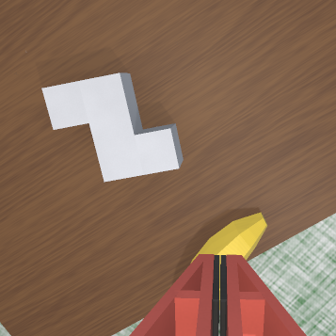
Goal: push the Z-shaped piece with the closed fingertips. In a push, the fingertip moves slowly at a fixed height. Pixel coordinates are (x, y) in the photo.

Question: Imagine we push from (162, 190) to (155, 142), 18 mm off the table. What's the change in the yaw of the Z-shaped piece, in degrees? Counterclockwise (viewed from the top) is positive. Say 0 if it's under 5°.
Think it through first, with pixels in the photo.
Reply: In the photo, it goes mostly up.
The center of mass is at (117, 126).
The push's line passes right of the center of mass.
Pushing up, right of the center of mass, turns it counterclockwise.
Answer: 18
